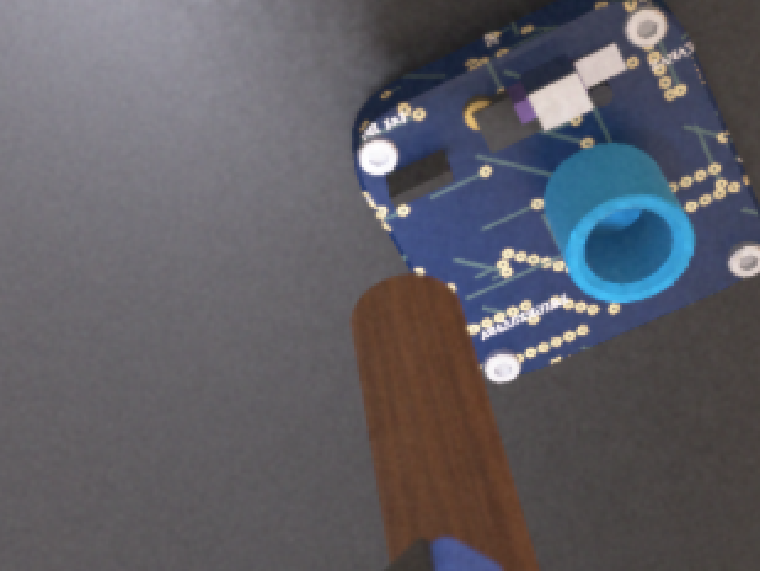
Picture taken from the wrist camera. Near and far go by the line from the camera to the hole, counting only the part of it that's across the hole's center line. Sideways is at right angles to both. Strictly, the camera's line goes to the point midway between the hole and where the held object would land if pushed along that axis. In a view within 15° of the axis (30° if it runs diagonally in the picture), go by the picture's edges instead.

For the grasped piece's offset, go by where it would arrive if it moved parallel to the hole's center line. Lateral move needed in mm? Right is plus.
31.0 mm
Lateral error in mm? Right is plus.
-31.0 mm
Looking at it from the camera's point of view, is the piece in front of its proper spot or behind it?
front
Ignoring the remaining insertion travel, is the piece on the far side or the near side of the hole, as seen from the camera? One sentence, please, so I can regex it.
It is on the near side.
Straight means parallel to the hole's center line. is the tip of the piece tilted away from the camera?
no
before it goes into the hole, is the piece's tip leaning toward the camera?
yes
